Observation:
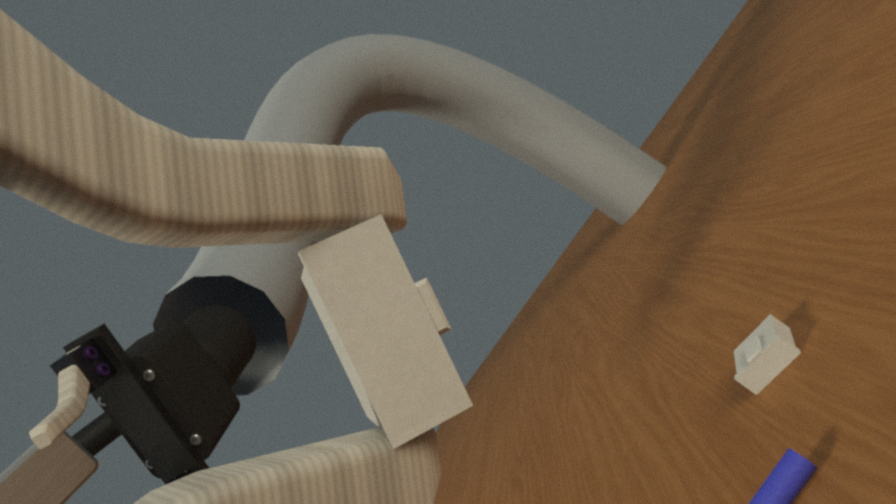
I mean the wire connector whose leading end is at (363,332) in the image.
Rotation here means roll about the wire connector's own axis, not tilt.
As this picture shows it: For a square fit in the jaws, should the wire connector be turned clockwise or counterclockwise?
clockwise
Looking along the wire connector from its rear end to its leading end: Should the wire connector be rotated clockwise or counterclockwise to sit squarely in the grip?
clockwise
